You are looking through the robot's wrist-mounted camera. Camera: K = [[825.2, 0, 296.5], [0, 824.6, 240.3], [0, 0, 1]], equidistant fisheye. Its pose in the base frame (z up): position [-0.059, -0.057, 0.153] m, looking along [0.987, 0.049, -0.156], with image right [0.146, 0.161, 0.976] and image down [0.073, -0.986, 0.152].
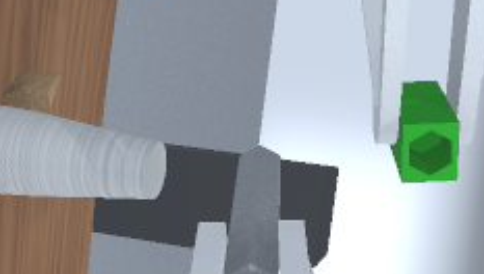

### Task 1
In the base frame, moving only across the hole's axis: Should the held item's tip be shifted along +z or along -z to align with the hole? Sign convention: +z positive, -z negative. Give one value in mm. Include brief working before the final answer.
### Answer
Move right ≈ 30.6 mm, along [0.05, 0.34, 0.94]
Move to the far side ≈ 4.4 mm, along [0.58, -0.78, 0.25]
z: 30.6 × 0.94 + 4.4 × 0.25 = 29.9 mm
Final answer: 29.9
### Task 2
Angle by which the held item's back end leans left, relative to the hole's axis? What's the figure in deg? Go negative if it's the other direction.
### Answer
0
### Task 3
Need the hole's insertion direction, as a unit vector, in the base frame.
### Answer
[0.81, 0.53, -0.24]
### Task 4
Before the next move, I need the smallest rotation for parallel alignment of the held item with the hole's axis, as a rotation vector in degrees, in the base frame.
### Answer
[0, 1, 3]
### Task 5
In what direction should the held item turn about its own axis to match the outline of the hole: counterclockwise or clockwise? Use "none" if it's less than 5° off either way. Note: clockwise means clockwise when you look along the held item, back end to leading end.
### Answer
none
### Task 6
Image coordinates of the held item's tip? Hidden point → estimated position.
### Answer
[260, 165]
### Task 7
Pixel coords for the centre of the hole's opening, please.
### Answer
[430, 153]
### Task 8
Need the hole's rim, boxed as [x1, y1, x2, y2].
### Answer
[409, 131, 452, 174]
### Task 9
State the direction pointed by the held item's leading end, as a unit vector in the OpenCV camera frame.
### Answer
[-0.01, -0.45, 0.89]
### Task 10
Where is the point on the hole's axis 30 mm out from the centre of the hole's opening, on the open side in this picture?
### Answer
[464, 234]
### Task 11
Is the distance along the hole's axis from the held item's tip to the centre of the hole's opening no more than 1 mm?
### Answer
Yes
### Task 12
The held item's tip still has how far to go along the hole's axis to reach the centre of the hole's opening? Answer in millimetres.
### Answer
0.6 mm
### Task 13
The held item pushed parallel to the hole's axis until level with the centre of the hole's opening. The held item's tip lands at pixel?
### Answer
[260, 163]
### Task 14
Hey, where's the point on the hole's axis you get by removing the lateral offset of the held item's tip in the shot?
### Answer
[431, 154]
